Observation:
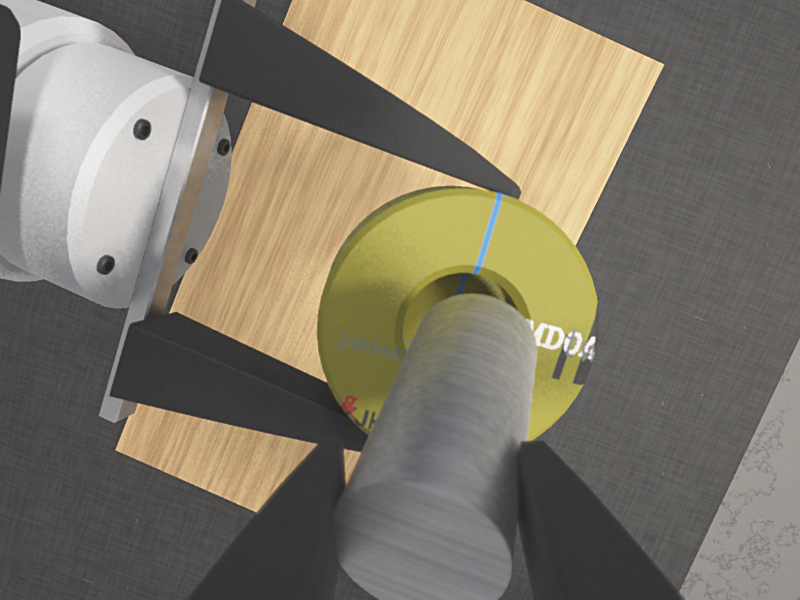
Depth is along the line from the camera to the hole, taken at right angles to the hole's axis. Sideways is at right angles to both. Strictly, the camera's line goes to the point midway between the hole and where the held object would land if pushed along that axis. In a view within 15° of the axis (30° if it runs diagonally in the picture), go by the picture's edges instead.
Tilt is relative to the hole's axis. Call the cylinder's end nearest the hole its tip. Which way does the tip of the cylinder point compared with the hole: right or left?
Right
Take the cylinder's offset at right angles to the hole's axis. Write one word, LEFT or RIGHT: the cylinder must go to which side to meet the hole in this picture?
LEFT
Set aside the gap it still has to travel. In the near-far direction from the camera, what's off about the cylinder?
It's too far from the camera.
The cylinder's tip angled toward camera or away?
toward
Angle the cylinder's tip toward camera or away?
away
